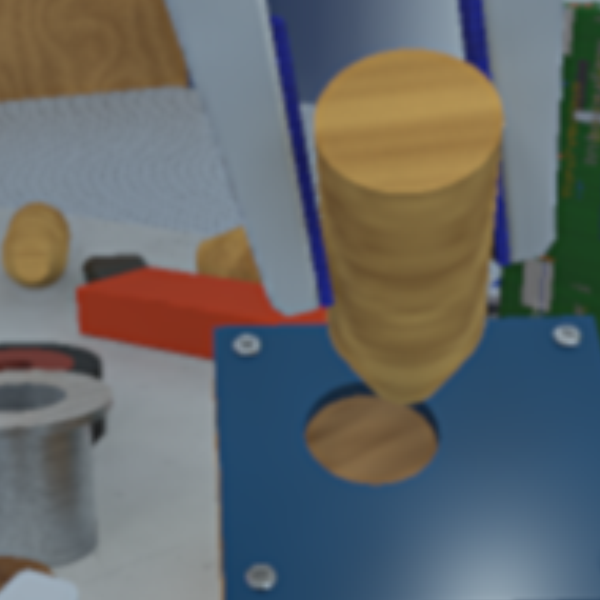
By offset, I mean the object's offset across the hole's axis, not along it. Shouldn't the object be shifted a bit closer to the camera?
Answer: No
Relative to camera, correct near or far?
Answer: Far
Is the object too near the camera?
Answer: Yes
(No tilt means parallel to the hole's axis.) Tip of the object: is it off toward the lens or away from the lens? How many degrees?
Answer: Away from the lens, 9°
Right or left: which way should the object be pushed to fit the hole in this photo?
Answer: It should be pushed to the left.
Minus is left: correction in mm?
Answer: -3.9 mm
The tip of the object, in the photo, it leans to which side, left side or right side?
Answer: right
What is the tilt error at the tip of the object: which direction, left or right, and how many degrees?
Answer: Right, 4°
